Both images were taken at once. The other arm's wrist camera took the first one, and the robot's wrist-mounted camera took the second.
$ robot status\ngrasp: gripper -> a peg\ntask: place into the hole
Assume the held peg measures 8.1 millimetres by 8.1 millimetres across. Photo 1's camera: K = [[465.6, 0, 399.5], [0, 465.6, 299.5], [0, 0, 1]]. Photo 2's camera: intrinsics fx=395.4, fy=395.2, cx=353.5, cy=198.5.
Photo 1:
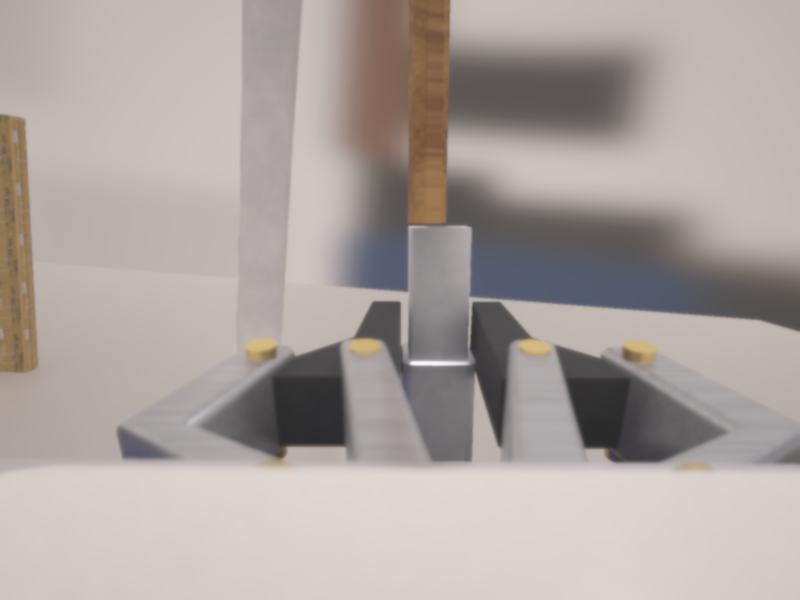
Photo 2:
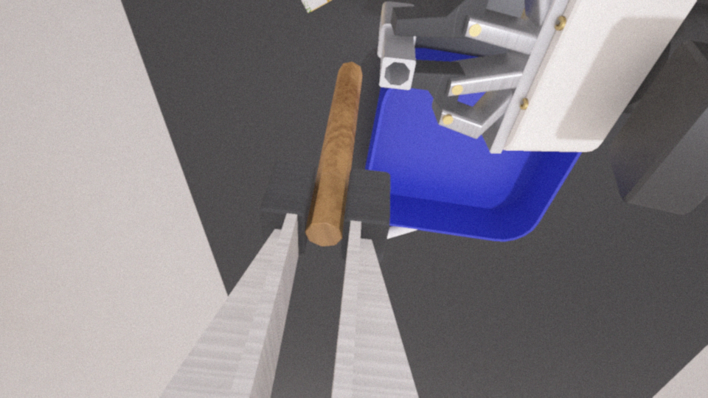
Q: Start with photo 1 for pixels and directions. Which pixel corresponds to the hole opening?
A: (438, 226)

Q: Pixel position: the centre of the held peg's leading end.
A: (426, 223)

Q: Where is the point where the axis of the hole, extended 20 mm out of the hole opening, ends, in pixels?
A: (440, 118)

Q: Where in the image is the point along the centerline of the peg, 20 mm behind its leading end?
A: (428, 132)

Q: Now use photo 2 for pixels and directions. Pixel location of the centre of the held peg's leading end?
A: (350, 72)

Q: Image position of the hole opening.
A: (397, 74)

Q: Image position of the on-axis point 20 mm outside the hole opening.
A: (397, 104)

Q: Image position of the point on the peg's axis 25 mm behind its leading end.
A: (344, 110)

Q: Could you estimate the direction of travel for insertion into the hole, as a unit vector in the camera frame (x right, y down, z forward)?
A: [0.07, -0.71, 0.70]

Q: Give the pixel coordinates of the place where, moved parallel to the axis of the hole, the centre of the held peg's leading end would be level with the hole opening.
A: (350, 72)

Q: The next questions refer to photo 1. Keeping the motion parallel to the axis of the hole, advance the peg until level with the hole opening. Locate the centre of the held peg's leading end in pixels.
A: (426, 224)

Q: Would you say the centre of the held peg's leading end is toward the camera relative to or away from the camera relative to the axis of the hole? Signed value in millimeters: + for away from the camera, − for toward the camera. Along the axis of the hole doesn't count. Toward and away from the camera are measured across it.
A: 17

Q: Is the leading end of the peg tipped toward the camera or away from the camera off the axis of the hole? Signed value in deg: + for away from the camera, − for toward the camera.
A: 0

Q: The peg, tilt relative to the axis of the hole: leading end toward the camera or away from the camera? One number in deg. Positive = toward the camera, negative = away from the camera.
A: 0
